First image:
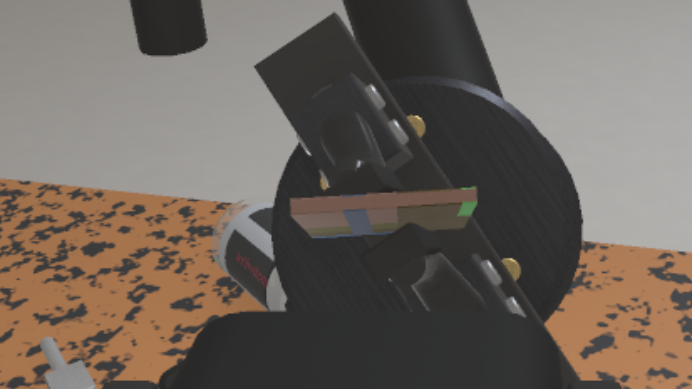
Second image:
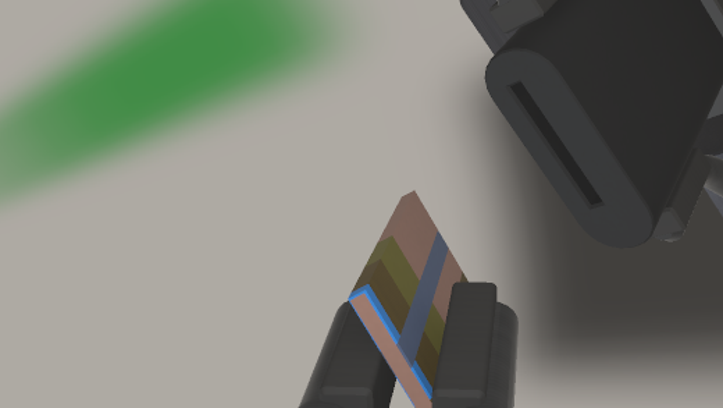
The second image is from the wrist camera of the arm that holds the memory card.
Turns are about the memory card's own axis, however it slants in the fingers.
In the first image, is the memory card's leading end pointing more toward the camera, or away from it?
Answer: toward

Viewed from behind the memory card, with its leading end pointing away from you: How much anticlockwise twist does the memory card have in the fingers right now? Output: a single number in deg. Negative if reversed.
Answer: 30
